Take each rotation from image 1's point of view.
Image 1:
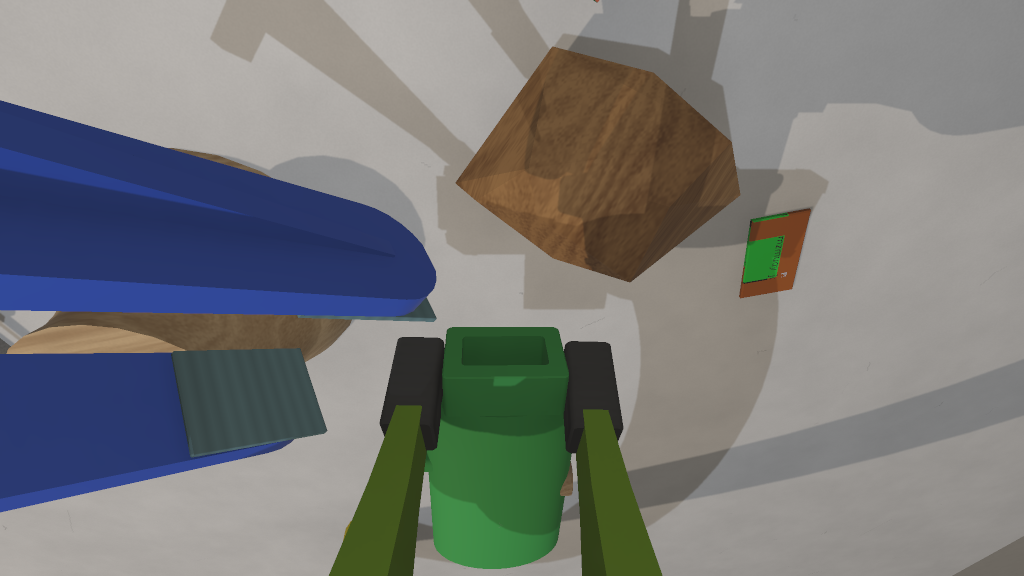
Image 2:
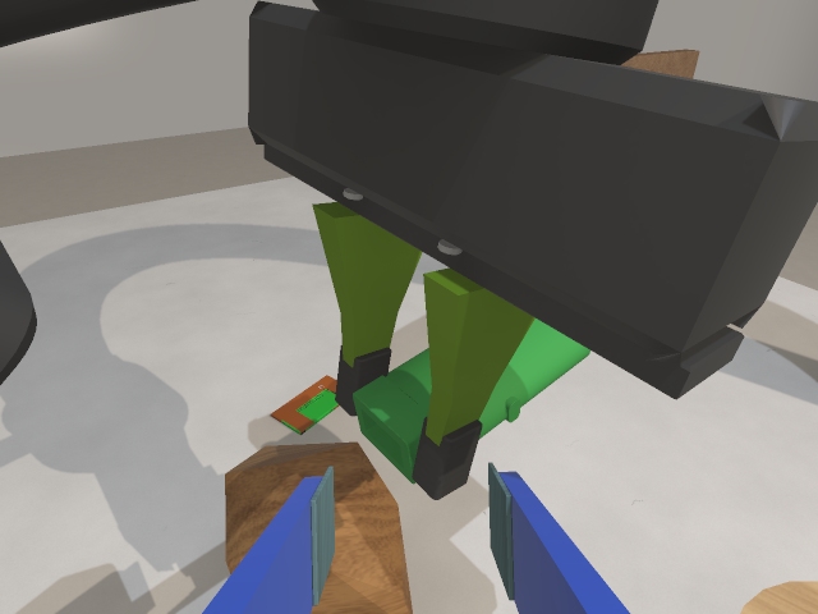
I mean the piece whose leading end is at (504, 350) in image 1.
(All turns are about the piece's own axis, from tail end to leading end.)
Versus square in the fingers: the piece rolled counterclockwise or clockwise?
Counterclockwise

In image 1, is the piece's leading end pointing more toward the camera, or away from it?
Toward
